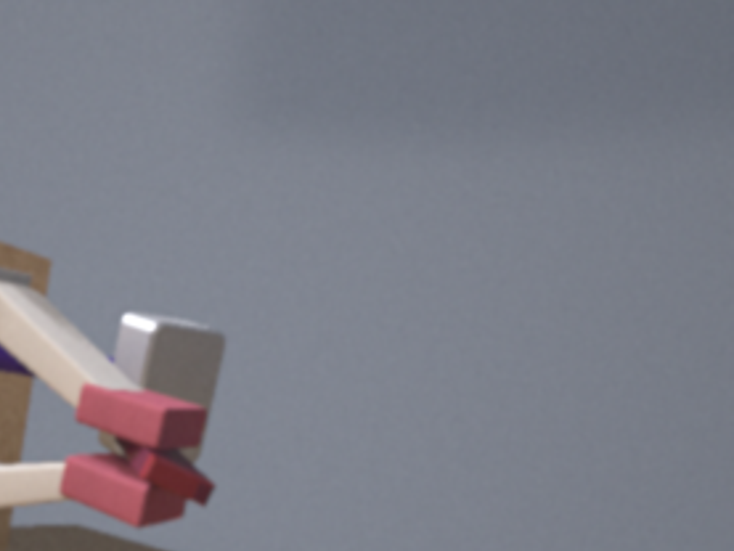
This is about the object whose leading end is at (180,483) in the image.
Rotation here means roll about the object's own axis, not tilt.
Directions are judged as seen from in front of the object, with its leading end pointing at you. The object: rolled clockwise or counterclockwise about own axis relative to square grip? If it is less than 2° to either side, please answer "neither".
clockwise
